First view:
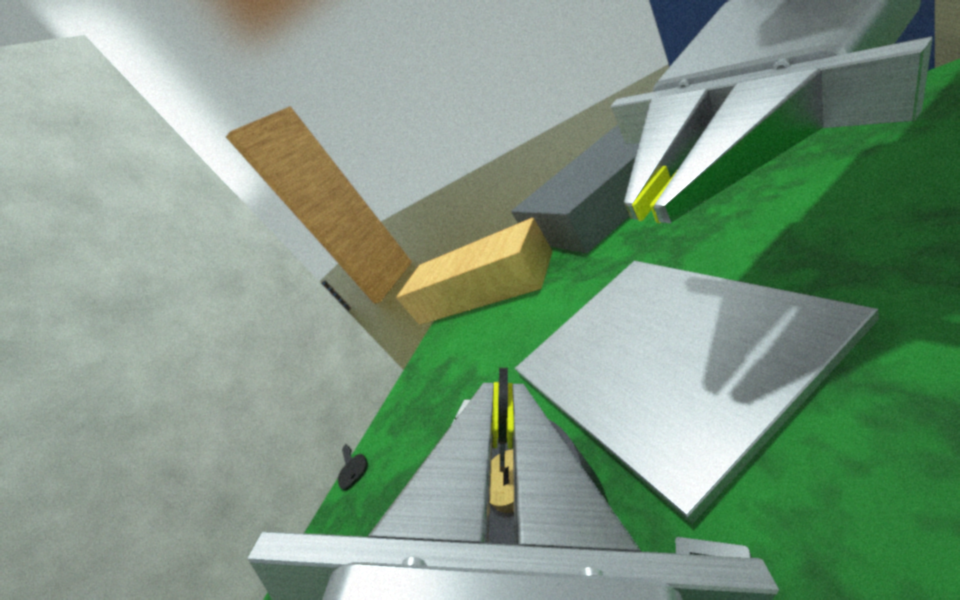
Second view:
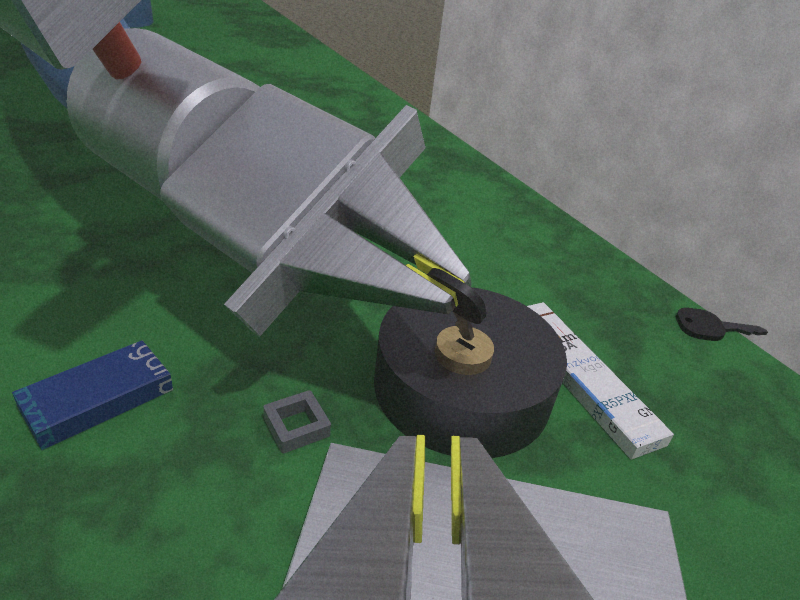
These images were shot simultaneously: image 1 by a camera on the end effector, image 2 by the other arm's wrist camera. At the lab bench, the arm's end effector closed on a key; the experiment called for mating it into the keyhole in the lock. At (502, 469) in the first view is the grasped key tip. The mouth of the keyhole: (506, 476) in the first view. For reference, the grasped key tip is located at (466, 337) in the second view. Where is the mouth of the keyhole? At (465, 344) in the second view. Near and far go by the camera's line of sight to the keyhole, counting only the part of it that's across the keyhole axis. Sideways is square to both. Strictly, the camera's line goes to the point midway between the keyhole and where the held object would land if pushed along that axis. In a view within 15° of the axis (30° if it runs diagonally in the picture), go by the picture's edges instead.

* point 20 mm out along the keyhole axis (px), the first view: (479, 448)
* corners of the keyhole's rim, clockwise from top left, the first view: (502, 468), (508, 466), (509, 484), (503, 486)
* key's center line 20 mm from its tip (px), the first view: (502, 434)
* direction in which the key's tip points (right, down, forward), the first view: [0.02, 0.87, 0.49]
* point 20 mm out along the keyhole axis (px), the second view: (474, 304)
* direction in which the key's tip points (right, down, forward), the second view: [0.20, 0.45, 0.87]
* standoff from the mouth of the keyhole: 4.2 mm
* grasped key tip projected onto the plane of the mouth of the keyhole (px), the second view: (464, 345)
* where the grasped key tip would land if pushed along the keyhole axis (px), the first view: (507, 475)
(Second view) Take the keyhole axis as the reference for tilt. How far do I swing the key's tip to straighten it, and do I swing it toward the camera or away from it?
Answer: 28.9°, toward the camera
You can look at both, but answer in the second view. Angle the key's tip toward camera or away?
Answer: toward
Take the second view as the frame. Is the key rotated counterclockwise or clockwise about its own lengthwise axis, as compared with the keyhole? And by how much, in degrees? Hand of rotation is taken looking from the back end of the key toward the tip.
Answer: clockwise, 0.7°
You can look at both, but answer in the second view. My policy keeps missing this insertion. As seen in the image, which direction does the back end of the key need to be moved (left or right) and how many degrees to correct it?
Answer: Right, 10.6 degrees
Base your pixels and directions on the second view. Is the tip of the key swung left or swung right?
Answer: It's swung right.
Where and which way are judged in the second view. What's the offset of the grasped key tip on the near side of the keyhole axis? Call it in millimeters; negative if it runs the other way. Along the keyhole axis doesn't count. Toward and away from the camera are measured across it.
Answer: +0.6
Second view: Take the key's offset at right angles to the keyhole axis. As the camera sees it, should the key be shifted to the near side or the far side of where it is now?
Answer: the far side
